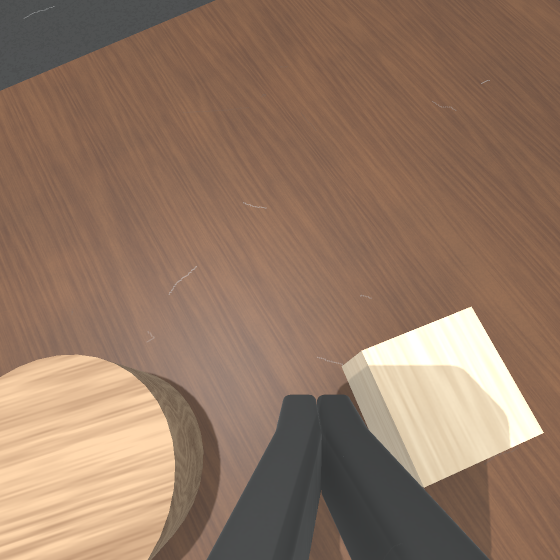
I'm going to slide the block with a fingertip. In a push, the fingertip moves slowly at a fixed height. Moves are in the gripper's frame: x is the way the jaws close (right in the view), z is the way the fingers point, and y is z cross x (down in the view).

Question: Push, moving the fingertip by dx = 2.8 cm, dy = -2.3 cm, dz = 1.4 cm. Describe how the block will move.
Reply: It slides, and turns clockwise by about 30° (seen from above).

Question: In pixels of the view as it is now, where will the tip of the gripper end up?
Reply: [405, 335]
